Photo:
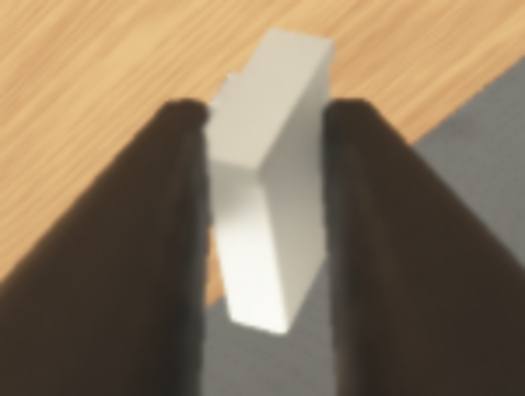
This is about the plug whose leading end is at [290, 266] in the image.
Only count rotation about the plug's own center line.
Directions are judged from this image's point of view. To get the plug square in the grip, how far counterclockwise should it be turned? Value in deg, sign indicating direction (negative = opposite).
23.7
